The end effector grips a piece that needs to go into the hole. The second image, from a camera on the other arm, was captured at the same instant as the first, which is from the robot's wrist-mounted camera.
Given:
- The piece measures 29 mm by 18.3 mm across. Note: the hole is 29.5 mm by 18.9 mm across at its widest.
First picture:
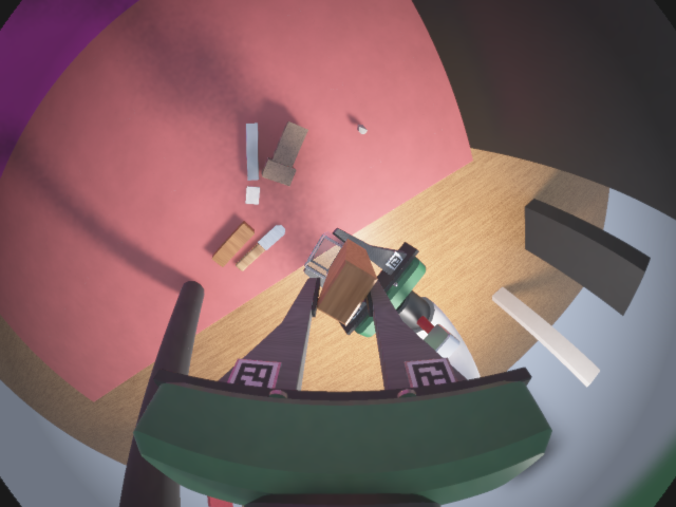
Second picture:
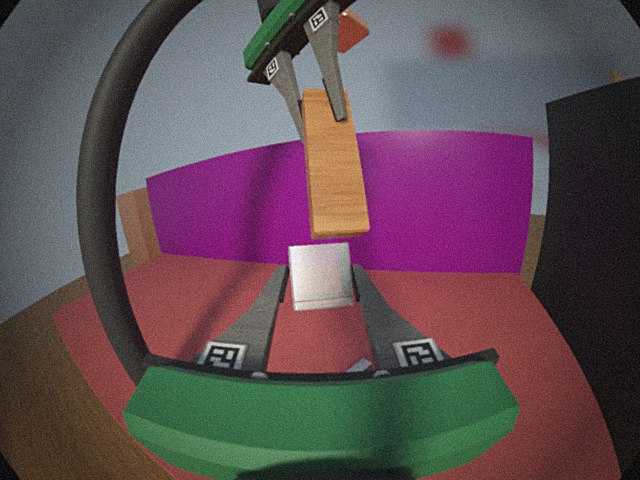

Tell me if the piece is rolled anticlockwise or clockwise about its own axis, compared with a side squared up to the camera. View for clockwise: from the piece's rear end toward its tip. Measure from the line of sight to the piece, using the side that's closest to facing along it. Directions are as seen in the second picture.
anticlockwise
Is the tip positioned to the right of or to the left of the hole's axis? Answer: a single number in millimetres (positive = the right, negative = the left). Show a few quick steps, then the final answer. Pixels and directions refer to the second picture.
Tip at (339, 235), hole at (316, 246)
Gap along the axis ≈ 3.3 mm
Pushed straight in, it lands at (339, 241)
Its miss has a component of 23.5 px to the right
Scale that way ≈ 1.74 px/mm
Offset = 23.5 / 1.74 = 13.5 mm
Answer: 13.5
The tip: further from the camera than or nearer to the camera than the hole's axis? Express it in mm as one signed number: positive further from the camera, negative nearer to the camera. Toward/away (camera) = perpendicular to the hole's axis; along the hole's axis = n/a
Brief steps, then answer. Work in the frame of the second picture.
The second picture: tip at (339, 235), hole at (316, 246)
The first picture: tip at (347, 258), hole at (324, 257)
Let g be the gap along the axis, d the offset away from the second picture's camera, and s the offset to the right in the second picture
s ≈ 13.5 mm
In the second picture it looks 5.1 mm out along the axis: 0.99 g - 0.11 d + 0.01 s = 5.1
In the first picture it looks 17.8 mm across the axis (right is positive): -0.98 d + 0.2 s = 17.8
Solving: g = 3.3 mm, d = -15.4 mm
Answer: -15.4
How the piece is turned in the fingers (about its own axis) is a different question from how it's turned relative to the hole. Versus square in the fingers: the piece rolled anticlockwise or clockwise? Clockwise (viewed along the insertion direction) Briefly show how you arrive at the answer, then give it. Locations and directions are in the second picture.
Across its tip, its midline runs from (315, 237) to (362, 234)
Square in the fingers, that would run from (320, 234) to (355, 236)
So it's rolled about 32° clockwise
Answer: clockwise
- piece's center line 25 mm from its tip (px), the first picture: (347, 264)
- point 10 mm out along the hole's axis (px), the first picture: (323, 259)
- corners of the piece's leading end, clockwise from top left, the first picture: (347, 240), (364, 249), (347, 275), (331, 266)
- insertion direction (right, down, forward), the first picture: [0.05, -0.17, 0.98]
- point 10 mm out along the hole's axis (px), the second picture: (315, 230)
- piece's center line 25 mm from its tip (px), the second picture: (334, 192)
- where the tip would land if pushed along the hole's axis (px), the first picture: (347, 257)
